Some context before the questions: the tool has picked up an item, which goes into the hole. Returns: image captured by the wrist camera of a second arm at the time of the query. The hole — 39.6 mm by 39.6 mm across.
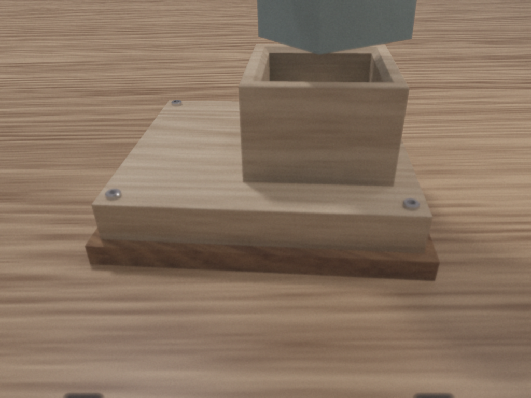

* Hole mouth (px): [320, 62]
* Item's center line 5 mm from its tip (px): [332, 22]
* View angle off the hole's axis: 74 deg
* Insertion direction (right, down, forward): [0.02, 0.84, 0.54]
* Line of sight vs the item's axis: 80 deg
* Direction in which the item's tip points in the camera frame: [0.04, 0.87, 0.50]
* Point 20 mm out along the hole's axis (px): [324, 0]
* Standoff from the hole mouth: 9 mm
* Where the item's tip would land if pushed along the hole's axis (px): [329, 65]
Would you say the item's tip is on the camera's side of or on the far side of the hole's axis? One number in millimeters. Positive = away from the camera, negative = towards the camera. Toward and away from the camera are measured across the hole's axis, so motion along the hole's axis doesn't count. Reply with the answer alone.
-4
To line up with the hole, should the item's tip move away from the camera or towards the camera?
Away
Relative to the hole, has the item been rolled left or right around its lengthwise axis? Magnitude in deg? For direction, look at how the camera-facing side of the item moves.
34 deg right
